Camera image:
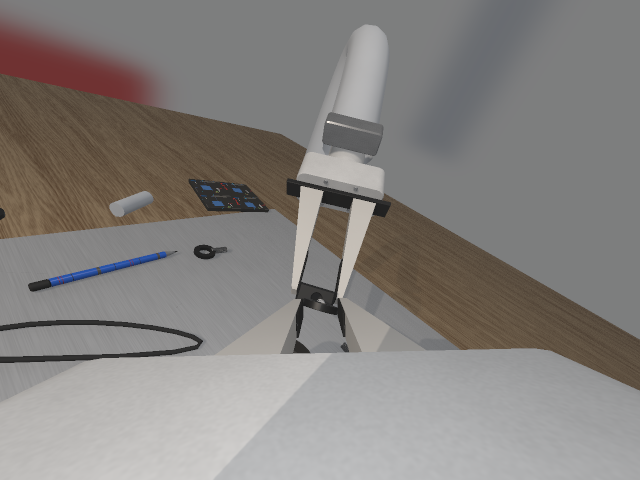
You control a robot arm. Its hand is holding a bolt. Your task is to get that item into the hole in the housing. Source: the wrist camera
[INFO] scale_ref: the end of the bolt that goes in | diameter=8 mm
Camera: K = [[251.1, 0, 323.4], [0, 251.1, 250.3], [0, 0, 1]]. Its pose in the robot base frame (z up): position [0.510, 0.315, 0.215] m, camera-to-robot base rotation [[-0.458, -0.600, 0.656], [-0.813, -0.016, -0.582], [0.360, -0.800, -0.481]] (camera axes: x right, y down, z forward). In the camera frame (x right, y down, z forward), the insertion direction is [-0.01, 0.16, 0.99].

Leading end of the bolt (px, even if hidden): (320, 304)
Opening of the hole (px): (316, 298)
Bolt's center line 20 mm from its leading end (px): (320, 305)
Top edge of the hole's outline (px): (316, 293)
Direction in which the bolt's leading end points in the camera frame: [-0.01, 0.16, 0.99]

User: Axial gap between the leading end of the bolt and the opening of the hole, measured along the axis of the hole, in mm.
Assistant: Unclear from nearly end-on: probably 0 to 21 mm. A look from the side would settle it.
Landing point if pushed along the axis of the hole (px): (320, 303)
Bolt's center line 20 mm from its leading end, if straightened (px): (320, 305)
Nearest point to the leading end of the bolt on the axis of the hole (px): (316, 298)

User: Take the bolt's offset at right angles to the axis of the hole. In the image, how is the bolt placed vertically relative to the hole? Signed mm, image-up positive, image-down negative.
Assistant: -4.5 mm

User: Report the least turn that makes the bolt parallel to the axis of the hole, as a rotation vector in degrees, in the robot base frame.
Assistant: [0, 0, 0]

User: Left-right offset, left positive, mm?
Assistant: -3.3 mm

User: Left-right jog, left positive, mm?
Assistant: 3.3 mm

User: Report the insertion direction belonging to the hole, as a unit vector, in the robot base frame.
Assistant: [0.56, -0.57, -0.61]

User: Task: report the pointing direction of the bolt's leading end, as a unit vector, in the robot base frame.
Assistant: [0.56, -0.57, -0.61]
